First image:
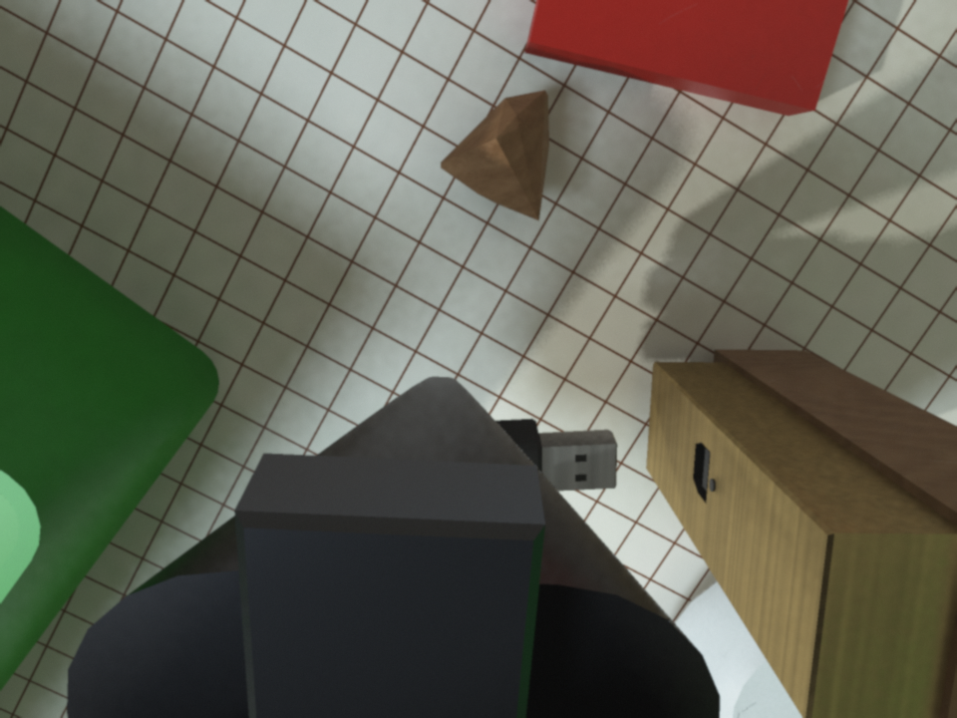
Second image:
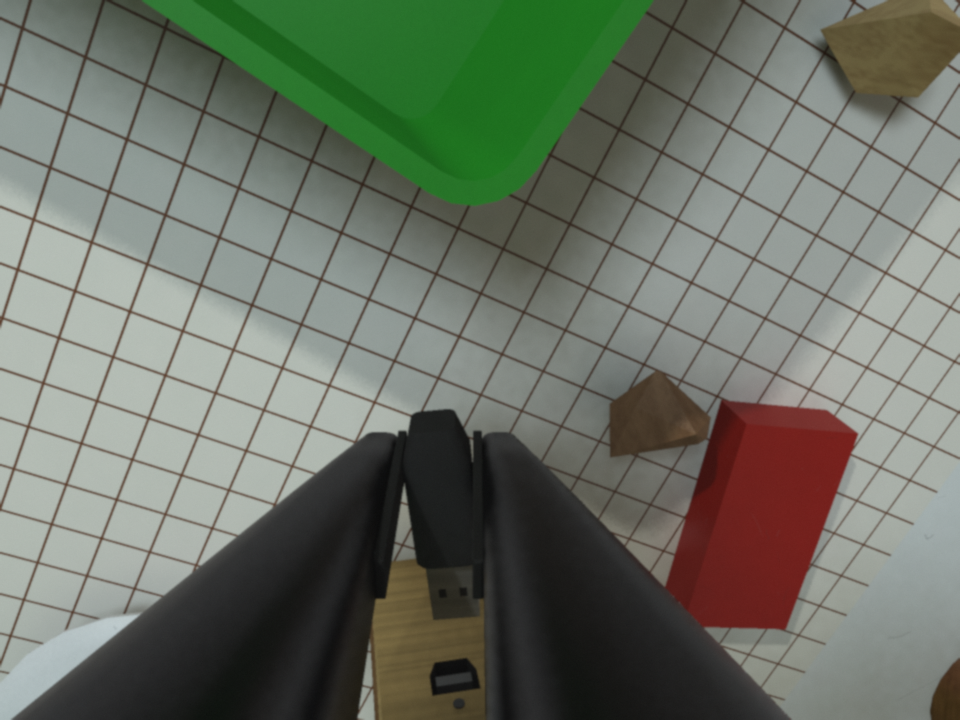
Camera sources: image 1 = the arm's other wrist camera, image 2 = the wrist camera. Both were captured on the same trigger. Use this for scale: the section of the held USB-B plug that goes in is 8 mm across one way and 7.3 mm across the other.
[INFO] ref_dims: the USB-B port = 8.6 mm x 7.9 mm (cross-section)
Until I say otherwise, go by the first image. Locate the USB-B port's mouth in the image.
(700, 469)

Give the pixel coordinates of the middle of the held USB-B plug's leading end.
(612, 455)

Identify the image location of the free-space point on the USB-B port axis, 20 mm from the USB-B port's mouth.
(576, 468)

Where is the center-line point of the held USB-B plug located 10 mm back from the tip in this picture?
(551, 458)

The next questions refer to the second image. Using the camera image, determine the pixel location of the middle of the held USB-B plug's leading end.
(457, 605)

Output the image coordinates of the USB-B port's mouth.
(453, 675)

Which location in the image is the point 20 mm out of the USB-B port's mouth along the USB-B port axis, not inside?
(447, 584)

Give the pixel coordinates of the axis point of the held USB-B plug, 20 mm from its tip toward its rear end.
(444, 508)

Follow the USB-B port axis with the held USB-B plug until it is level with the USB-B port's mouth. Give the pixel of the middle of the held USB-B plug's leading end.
(460, 666)

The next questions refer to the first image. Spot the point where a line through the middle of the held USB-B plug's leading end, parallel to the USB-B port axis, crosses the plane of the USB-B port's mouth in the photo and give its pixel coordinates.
(698, 455)

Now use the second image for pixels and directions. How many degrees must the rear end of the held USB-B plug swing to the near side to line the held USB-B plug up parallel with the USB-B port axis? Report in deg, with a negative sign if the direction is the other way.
0

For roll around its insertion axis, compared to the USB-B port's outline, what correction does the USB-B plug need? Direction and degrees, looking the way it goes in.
Counterclockwise 9°

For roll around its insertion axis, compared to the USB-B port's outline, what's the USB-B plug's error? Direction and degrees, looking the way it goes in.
Clockwise 9°

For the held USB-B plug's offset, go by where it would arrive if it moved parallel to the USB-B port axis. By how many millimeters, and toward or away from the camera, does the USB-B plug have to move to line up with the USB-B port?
2 mm toward the camera.

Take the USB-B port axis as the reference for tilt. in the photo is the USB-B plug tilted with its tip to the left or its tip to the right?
right

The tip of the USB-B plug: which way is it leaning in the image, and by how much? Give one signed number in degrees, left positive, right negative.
-3°

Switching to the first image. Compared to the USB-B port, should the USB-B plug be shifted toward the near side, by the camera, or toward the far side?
Toward the near side, 1 mm.
